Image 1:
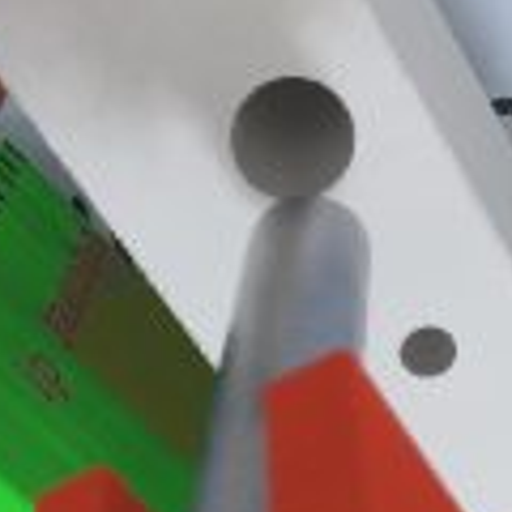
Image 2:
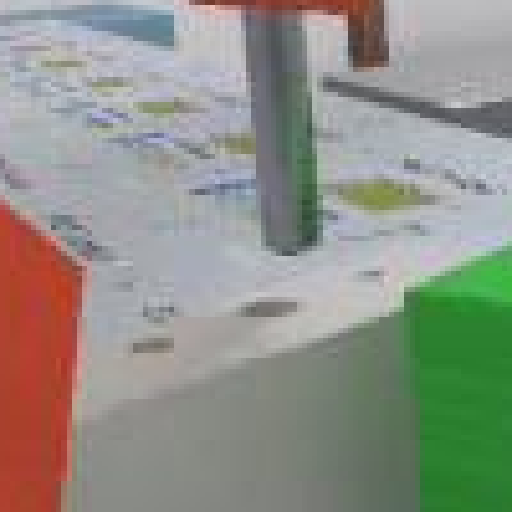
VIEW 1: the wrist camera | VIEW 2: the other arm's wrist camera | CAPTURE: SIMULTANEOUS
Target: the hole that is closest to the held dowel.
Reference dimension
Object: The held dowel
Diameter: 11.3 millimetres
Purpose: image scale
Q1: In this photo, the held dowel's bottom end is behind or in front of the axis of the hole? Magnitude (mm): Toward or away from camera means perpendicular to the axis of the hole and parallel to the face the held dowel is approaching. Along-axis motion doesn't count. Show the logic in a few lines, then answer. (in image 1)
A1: Image 1: tip at (309, 249), hole at (292, 140)
Image 2: tip at (294, 249), hole at (266, 308)
Let g be the gap along the axis, d the offset away from image 1's camera, and s the offset to the right in image 1
s ≈ 2.6 mm
In image 1 it looks 9.1 mm out along the axis: 0.34 g + 0.94 d - 0.03 s = 9.1
In image 2 it looks 10.5 mm out along the axis: 0.96 g + 0.29 s = 10.5
Solving: g = 10.2 mm, d = 6.1 mm
So: behind, 6.1 mm

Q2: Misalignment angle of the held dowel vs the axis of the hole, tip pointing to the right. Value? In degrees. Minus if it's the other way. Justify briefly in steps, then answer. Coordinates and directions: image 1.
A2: Tip at (309, 249)
20 mm back along its center line: (294, 352)
If it were straight, that would be at (301, 354)
The difference has a component of 6.7 px to the left
At about 12.48 px/mm, that's 6.7 / 12.48 = 0.5 mm
Its tail end leans asin(0.5 / 20) = 1° that way, so its tip points to the right
So: +1
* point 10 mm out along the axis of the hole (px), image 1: (287, 181)
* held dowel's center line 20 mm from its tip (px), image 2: (284, 144)
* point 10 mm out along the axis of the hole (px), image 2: (262, 256)
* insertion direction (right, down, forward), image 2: [0.09, 0.98, 0.18]
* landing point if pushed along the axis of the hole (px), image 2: (298, 301)
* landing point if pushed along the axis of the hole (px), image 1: (313, 205)
